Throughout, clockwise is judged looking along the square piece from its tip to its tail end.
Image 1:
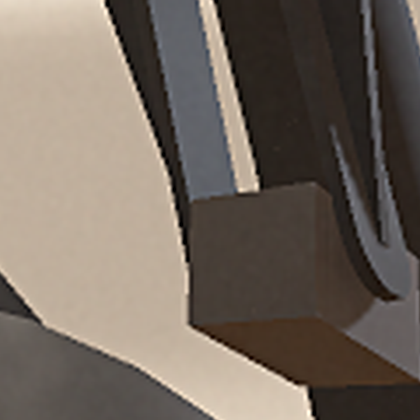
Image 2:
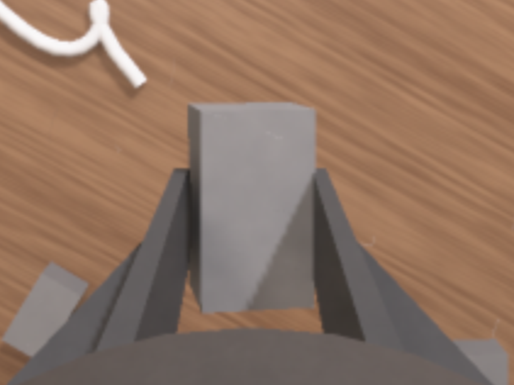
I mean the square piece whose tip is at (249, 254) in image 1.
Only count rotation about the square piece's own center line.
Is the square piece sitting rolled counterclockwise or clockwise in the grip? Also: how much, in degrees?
Clockwise, 10°
